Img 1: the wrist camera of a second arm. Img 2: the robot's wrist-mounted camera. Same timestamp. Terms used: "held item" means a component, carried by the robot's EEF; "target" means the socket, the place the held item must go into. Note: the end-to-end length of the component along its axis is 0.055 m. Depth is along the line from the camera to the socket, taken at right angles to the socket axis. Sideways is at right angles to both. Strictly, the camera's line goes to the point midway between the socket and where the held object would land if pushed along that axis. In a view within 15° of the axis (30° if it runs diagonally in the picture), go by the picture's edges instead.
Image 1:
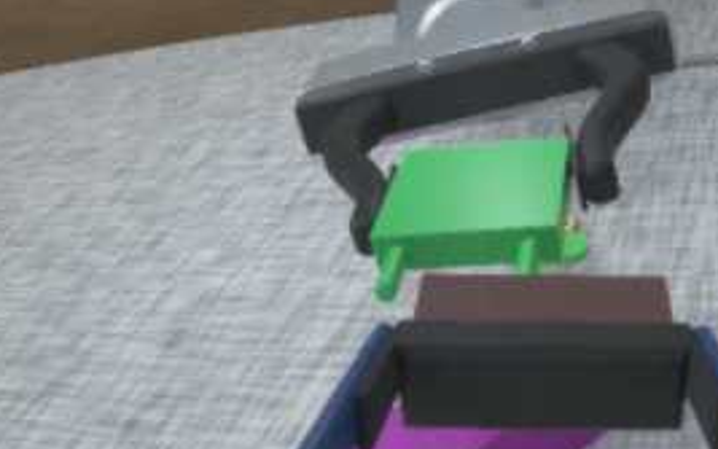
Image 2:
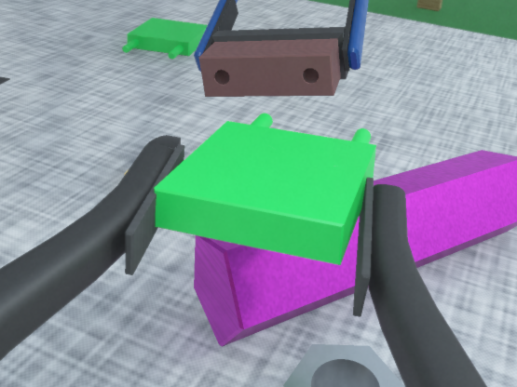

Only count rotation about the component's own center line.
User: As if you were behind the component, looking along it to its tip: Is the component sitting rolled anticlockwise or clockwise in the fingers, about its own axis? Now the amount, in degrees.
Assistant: anticlockwise, 5°
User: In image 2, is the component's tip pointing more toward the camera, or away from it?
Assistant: away
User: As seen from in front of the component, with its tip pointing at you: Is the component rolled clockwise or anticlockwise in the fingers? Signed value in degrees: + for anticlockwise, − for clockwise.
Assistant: -5
